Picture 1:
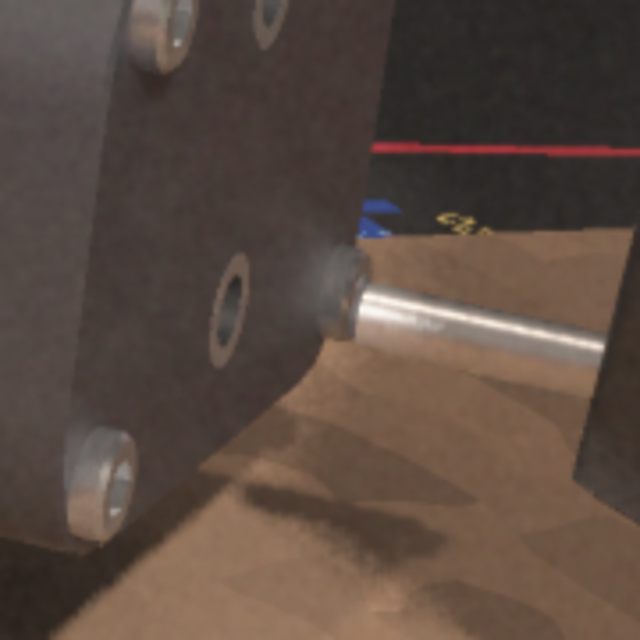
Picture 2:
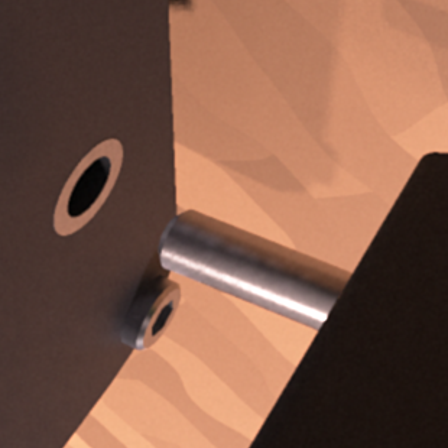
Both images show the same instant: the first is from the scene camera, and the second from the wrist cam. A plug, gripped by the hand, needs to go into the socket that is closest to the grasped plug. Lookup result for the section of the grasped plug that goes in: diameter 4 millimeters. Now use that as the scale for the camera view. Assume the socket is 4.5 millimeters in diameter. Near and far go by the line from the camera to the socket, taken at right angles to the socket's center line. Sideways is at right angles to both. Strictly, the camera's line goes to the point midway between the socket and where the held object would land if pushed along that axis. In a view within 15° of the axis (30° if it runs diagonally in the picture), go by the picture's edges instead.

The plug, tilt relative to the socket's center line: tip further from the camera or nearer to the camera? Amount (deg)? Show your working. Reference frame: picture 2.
If it were straight, the plug would be seen about 72° from end-on
It's seen about 67° from end-on
Its rear end leans 72 - 67 = 5° nearer to the camera, so its tip points further from the camera
So: further, 5 deg
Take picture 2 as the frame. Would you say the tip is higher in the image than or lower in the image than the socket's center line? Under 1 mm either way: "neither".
neither
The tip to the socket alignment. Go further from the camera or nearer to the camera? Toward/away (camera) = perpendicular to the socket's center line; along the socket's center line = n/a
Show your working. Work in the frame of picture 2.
Picture 2: tip at (171,235), socket at (89,186)
Picture 1: tip at (352,312), socket at (229,310)
Let g be the gap along the axis, d the offset away from picture 2's camera, and s the offset downward in picture 2
s ≈ 0.5 mm
In picture 2 it looks 6.0 mm out along the axis: 0.92 g + 0.39 d = 6.0
In picture 1 it looks -1.4 mm across the axis (down is positive): 0.68 d - 0.73 s = -1.4
Solving: g = 7.2 mm, d = -1.5 mm
So: further
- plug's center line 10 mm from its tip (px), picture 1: (517,348)
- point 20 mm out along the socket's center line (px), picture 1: (553,380)
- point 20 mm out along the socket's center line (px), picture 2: (352,317)
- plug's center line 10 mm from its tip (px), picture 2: (309,291)
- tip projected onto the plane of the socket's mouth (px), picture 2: (76,188)
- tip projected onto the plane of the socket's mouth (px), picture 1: (238,288)
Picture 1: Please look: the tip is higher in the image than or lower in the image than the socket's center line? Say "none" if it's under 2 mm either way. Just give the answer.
none
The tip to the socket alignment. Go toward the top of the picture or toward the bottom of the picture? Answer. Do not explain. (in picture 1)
down
